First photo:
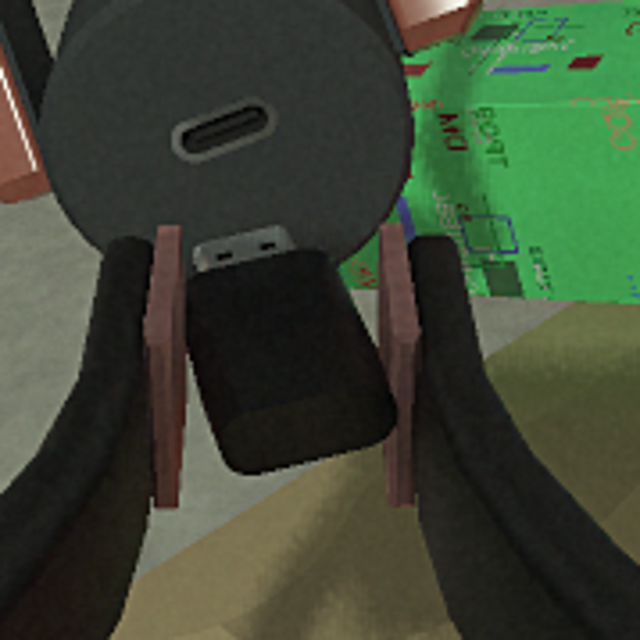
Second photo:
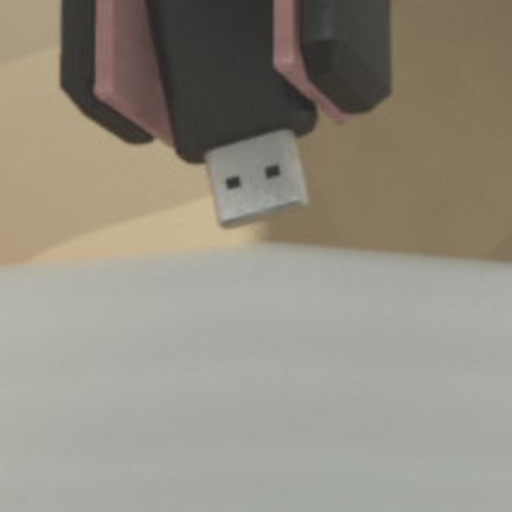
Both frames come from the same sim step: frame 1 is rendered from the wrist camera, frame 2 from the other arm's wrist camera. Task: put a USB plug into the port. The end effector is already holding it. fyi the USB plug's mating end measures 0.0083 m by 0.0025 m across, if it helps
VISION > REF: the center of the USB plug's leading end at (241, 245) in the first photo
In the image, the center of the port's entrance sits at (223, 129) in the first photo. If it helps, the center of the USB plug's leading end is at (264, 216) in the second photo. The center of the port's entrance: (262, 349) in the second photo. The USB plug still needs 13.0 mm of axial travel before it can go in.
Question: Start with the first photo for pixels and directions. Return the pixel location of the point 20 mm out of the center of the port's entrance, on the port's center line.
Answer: (219, 250)
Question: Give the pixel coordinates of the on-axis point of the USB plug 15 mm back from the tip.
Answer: (275, 338)
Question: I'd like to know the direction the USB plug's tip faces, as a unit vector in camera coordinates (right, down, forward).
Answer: [-0.18, -0.36, 0.91]
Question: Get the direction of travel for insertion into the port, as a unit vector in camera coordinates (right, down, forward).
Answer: [0.00, -0.44, 0.90]
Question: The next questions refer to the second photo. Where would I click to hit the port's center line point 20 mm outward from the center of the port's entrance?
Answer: (263, 122)
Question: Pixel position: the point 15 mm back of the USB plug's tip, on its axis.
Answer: (230, 58)
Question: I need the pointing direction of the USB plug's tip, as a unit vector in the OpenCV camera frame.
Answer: [0.20, 0.97, -0.17]
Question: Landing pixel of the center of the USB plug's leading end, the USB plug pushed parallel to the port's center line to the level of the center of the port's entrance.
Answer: (263, 361)
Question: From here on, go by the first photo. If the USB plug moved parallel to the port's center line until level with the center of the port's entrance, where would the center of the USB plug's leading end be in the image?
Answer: (242, 168)
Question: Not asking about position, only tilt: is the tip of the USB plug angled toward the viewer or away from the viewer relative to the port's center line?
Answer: Away
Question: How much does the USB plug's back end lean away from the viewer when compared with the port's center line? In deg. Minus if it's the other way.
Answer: -5.0
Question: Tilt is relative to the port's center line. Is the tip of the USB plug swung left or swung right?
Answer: It's swung left.
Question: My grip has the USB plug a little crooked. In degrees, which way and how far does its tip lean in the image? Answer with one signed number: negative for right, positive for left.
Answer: 10.3°
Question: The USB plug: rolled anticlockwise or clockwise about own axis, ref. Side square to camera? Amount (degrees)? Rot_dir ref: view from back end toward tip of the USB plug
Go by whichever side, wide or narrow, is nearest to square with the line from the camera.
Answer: 8.6° clockwise
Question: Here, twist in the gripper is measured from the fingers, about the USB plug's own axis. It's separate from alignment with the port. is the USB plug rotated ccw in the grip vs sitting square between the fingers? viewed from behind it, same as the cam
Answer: yes
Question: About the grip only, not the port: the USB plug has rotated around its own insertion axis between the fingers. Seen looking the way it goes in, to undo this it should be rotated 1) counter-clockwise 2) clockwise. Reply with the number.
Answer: 2
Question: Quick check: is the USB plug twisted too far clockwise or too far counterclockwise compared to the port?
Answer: clockwise
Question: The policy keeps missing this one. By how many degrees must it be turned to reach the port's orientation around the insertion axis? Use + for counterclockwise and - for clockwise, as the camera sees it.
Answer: 14.7°
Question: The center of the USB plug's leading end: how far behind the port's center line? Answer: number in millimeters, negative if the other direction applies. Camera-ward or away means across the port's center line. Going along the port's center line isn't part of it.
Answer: 4.0
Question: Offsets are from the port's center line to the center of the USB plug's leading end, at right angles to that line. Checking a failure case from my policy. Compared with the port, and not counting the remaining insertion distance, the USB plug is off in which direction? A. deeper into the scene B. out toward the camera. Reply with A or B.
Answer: A
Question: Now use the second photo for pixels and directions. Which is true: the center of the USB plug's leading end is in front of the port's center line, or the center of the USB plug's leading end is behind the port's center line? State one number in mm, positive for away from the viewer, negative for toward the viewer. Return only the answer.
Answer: 4.4
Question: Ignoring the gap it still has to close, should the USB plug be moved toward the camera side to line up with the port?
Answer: Yes
